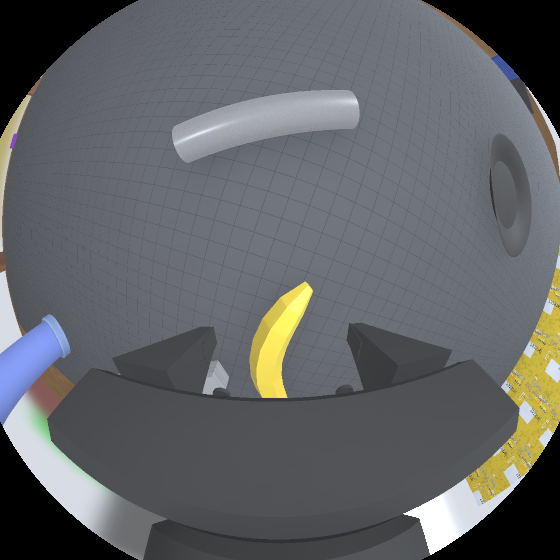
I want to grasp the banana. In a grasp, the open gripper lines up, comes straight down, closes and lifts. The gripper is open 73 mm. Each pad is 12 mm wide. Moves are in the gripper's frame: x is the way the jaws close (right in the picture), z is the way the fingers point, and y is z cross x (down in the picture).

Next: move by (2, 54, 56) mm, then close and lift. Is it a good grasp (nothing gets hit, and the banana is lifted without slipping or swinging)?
Yes.
